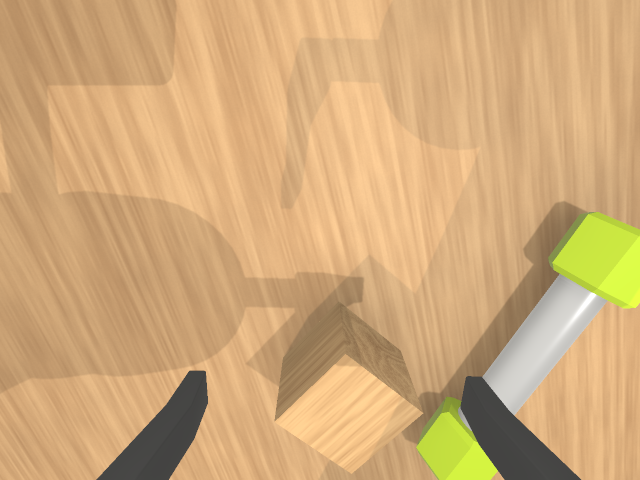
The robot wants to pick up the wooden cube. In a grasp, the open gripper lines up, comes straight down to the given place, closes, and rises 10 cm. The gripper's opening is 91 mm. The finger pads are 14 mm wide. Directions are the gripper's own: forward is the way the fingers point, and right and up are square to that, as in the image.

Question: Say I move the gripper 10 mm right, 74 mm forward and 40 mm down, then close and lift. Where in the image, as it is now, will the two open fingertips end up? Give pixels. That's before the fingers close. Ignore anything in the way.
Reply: (264, 356) and (422, 360)

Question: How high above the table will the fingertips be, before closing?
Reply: 13 mm

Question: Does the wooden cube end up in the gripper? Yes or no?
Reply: Yes

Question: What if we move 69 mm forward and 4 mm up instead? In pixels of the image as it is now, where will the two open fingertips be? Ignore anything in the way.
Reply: (242, 290) and (415, 294)

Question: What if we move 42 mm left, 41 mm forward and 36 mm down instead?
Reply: (148, 389) and (336, 393)

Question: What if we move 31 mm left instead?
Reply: (116, 385) and (375, 391)

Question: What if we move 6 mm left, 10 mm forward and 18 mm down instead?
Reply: (202, 406) and (432, 410)

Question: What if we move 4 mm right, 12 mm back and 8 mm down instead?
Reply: (210, 433) and (483, 437)

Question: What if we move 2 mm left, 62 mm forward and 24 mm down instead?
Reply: (237, 344) and (408, 347)
